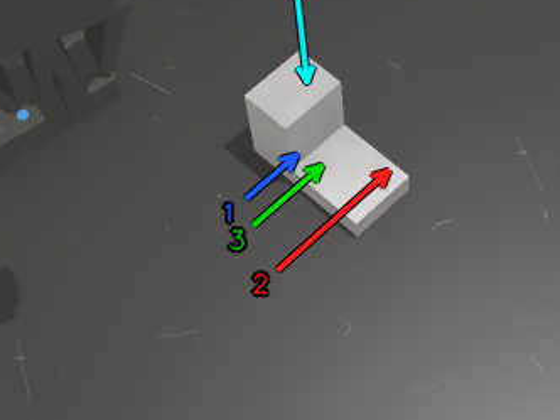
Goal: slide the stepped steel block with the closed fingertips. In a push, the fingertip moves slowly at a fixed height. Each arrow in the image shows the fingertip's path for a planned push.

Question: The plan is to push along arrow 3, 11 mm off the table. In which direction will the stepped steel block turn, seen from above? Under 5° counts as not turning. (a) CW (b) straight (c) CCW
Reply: c
